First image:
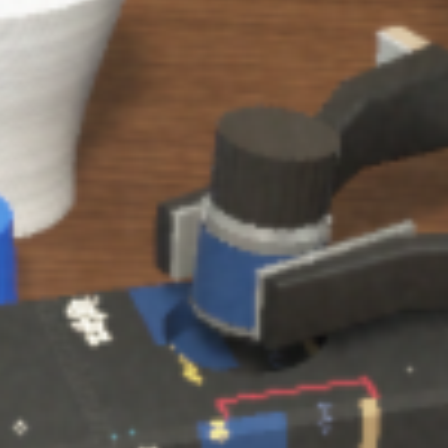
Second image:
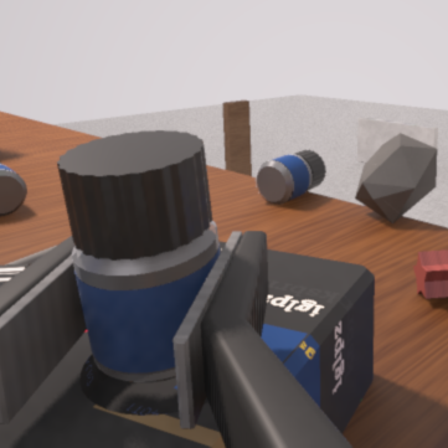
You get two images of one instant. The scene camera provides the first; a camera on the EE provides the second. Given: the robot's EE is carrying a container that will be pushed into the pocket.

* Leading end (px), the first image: (251, 317)
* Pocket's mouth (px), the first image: (245, 328)
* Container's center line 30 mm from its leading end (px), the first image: (276, 151)
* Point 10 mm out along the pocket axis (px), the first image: (246, 276)
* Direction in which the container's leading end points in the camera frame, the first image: [-0.18, 0.80, 0.57]
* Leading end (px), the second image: (164, 345)
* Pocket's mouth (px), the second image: (172, 358)
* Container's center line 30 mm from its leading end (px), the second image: (136, 172)
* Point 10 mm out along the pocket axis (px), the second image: (168, 302)
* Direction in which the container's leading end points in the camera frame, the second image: [0.04, 0.95, 0.32]
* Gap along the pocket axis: 2.6 mm
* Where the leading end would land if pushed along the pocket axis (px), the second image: (165, 360)
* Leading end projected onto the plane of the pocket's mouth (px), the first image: (250, 330)
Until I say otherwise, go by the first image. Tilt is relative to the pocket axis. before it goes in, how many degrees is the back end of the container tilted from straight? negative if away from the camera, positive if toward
-2.9°
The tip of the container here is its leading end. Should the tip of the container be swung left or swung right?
It should be swung right.
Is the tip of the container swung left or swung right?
It's swung left.
